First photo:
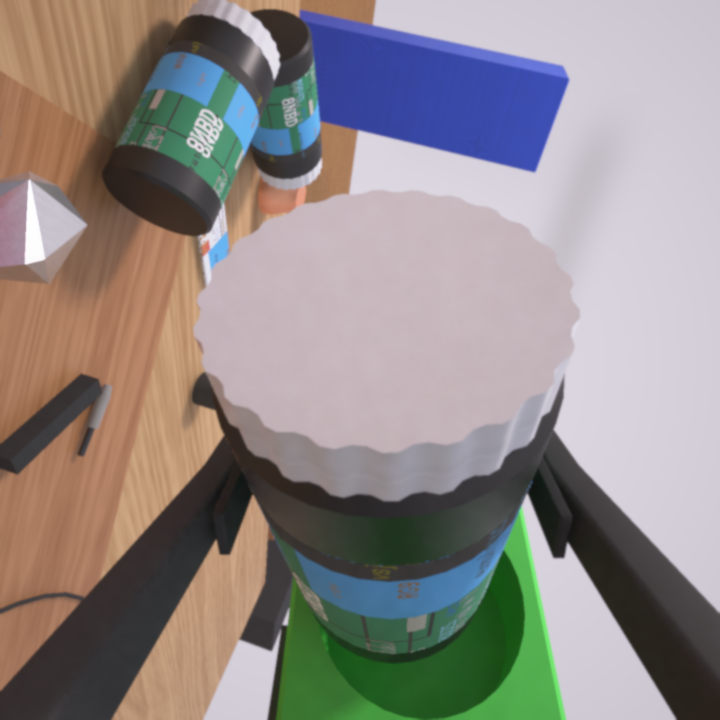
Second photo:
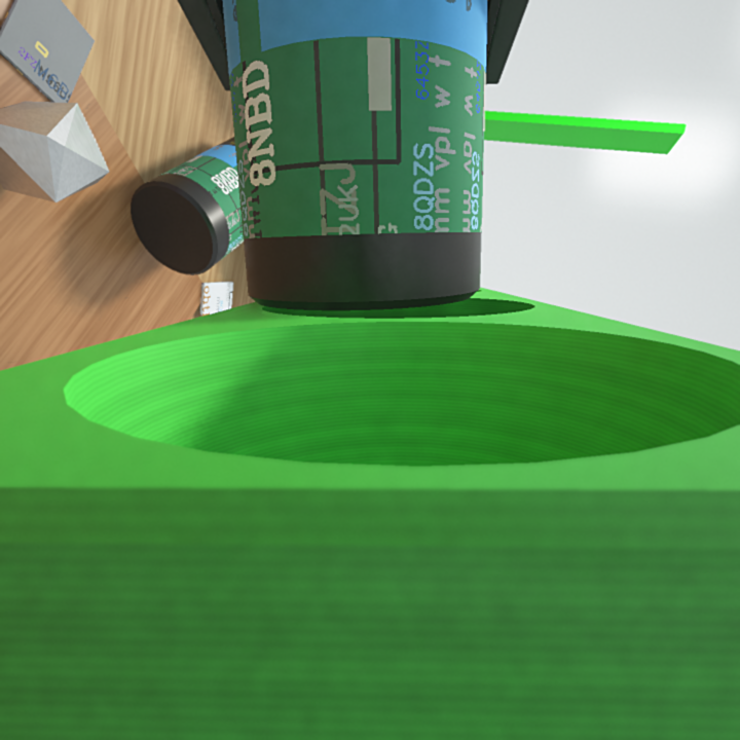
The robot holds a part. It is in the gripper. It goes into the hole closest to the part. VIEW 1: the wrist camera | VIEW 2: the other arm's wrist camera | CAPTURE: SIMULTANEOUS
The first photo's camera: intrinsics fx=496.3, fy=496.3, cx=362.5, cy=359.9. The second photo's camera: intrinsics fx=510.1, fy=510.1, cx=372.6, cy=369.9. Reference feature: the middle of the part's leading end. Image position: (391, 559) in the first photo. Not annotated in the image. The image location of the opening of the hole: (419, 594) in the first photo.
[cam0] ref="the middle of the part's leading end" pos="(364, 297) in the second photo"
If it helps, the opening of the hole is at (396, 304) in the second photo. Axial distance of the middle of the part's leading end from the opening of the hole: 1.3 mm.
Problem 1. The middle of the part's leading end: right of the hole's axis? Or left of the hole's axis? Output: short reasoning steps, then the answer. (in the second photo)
Leading end at (364, 297), hole at (396, 304)
Gap along the axis ≈ 1.3 mm
Pushed straight in, it lands at (364, 302)
Its miss has a component of 32.0 px left
Scale that way ≈ 4.09 px/mm
Offset = 32.0 / 4.09 = 7.8 mm
=> left

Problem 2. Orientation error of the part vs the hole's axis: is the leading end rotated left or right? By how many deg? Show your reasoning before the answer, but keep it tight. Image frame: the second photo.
Leading end at (364, 297)
50 mm back along its center line: (357, 78)
If it were straight, that would be at (361, 81)
The difference has a component of 3.2 px left
At about 4.3 px/mm, that's 3.2 / 4.3 = 0.7 mm
Its rear end leans asin(0.7 / 50) = 1° that way, so its leading end points right
=> 1° right

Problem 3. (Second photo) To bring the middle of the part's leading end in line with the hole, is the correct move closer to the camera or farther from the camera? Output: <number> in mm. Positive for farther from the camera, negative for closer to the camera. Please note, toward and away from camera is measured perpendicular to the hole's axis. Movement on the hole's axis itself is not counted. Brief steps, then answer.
The second photo: leading end at (364, 297), hole at (396, 304)
The first photo: leading end at (391, 559), hole at (419, 594)
Let g be the gap along the axis, d the offset away from the second photo's camera, and s the offset to the right in the second photo
s ≈ -7.8 mm
In the second photo it looks 2.0 mm out along the axis: 1.0 g + 0.08 d = 2.0
In the first photo it looks 8.3 mm out along the axis: 0.32 g + 0.93 d + 0.18 s = 8.3
Solving: g = 1.2 mm, d = 10.0 mm
=> -10.0

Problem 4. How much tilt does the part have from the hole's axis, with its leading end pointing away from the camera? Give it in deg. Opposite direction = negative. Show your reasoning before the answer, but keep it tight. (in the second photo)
If it were straight, the part would be seen about 87° from end-on
It's seen about 84° from end-on
Its rear end leans 87 - 84 = 3° closer to the camera, so its leading end points farther from the camera
=> +3
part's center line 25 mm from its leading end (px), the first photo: (390, 527)
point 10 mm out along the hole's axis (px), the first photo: (420, 582)
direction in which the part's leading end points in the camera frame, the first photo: [0.06, 0.66, 0.75]
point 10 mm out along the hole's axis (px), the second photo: (396, 261)
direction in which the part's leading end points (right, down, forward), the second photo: [0.03, 0.97, 0.24]
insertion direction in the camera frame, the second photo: [0.01, 0.98, 0.20]
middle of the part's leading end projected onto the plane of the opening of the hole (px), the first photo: (391, 561)
